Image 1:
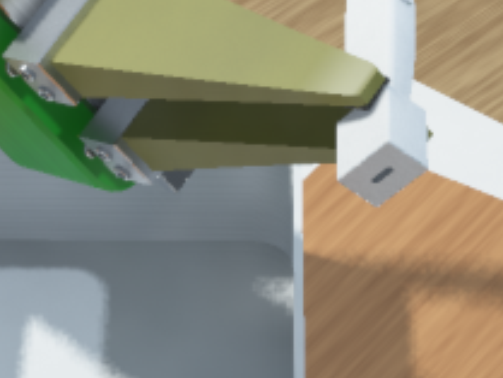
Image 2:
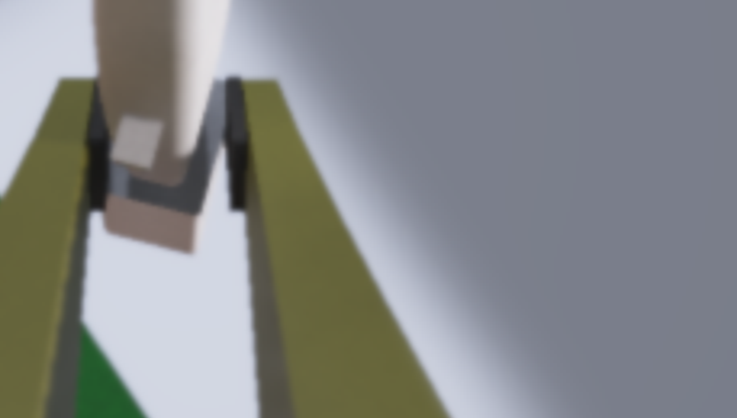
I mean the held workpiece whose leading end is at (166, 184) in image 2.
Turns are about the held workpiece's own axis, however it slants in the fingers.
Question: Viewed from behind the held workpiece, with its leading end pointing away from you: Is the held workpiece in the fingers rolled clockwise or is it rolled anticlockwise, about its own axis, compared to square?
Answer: clockwise

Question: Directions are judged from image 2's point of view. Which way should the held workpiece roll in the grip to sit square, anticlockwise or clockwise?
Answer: anticlockwise

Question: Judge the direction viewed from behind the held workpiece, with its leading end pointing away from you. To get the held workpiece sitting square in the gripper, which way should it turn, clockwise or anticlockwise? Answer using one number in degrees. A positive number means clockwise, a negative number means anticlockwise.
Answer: -14.4
